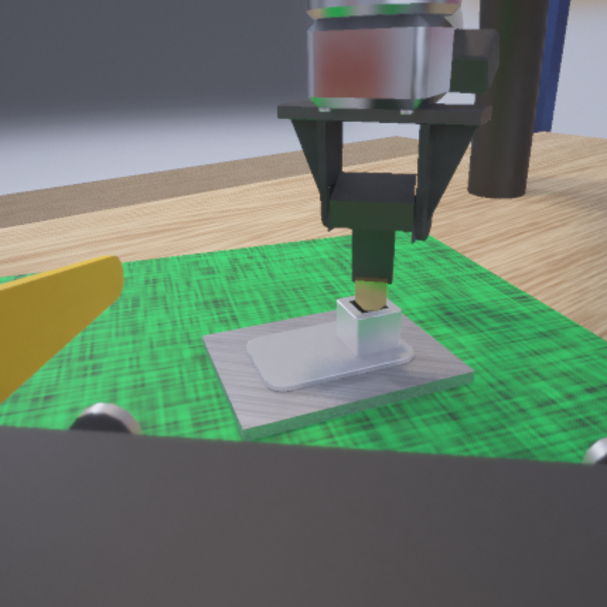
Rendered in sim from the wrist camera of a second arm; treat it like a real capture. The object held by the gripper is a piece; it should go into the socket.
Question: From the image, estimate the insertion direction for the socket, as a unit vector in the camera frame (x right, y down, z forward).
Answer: [0.03, 0.92, 0.38]
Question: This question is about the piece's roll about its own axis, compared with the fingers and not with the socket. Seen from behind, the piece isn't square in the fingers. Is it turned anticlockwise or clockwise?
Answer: anticlockwise
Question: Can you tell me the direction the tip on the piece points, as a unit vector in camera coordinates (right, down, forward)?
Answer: [0.06, 0.84, 0.54]
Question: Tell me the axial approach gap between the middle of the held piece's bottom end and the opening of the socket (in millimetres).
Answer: 3 mm
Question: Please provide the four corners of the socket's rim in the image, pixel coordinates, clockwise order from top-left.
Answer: x=348, y=301, x=374, y=296, x=389, y=308, x=361, y=313
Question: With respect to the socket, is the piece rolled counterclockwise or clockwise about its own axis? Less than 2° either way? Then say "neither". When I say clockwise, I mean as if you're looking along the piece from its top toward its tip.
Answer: Clockwise
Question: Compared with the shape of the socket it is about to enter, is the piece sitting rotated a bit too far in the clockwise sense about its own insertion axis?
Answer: Yes
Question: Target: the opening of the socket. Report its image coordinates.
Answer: x=368, y=304
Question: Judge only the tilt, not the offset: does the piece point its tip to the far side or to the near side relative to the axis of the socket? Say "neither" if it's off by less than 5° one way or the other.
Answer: Far side
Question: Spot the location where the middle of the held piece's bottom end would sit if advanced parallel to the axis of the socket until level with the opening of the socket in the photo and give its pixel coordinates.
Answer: x=371, y=312
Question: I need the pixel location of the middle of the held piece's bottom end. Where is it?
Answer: x=371, y=306
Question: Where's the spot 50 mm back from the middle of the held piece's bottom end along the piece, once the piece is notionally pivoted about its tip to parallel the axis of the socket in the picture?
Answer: x=374, y=207
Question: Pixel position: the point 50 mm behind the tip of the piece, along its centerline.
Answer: x=374, y=214
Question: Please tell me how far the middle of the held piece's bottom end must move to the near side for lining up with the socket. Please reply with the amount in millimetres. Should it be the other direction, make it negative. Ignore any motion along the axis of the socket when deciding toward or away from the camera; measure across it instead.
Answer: -9
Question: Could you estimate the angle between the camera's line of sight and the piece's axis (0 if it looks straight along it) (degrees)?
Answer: 53.8°
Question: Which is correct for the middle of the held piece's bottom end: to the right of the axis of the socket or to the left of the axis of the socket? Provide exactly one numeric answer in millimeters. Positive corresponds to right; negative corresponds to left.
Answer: 2
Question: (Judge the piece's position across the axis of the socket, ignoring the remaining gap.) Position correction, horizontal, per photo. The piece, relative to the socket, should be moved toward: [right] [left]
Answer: Left
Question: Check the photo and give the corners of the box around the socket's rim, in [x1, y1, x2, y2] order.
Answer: [348, 296, 389, 313]
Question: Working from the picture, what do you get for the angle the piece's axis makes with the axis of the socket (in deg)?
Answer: 10.3°
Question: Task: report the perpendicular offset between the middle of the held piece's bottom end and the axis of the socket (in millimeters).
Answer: 9 mm
